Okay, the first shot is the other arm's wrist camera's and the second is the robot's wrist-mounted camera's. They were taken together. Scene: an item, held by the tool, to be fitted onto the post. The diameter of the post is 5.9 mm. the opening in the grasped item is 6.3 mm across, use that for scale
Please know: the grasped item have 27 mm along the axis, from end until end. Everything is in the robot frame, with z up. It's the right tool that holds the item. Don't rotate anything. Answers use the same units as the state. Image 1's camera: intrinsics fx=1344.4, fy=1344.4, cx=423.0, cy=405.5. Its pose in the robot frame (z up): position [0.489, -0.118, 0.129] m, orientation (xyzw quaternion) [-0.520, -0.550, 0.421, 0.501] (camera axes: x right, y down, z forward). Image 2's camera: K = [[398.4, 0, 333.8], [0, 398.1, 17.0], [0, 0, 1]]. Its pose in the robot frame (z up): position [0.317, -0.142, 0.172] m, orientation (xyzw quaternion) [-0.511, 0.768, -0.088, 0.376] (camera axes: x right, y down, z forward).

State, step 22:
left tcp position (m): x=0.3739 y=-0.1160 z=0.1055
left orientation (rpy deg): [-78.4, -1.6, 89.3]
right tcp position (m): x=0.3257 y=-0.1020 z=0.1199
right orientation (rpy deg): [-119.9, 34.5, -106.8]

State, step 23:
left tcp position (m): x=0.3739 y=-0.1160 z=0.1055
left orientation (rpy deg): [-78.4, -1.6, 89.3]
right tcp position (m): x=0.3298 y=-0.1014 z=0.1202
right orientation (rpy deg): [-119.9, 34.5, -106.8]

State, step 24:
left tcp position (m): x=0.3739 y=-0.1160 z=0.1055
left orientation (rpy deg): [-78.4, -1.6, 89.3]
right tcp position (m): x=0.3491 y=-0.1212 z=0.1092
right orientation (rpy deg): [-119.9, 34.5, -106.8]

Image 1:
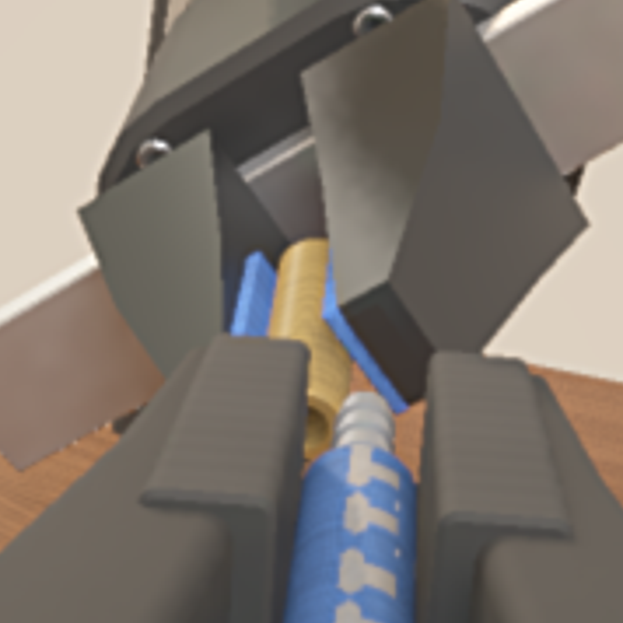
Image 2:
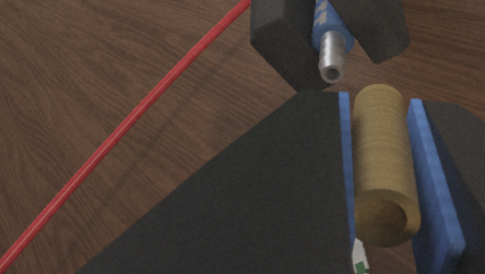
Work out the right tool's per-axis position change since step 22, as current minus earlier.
x=0.0234 y=-0.0192 z=-0.0107
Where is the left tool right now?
x=0.3739 y=-0.1160 z=0.1055
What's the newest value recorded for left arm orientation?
[-78.4, -1.6, 89.3]
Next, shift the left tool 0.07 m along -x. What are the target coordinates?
x=0.3039 y=-0.1160 z=0.1055
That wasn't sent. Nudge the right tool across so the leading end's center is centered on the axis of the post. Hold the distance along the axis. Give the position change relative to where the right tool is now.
x=0.0026 y=0.0064 z=0.0062
